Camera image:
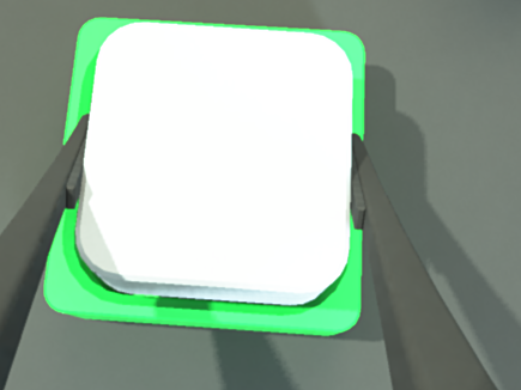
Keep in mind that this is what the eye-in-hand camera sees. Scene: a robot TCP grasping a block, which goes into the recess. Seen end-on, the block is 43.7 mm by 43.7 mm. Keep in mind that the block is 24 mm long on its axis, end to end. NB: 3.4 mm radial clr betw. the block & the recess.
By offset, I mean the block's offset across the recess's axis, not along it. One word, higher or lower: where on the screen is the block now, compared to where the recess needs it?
lower

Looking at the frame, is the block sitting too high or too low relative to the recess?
Too low

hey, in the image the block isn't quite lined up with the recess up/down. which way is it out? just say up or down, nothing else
down

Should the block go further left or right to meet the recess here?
left

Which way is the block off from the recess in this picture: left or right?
right

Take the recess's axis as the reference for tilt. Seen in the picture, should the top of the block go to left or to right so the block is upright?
left
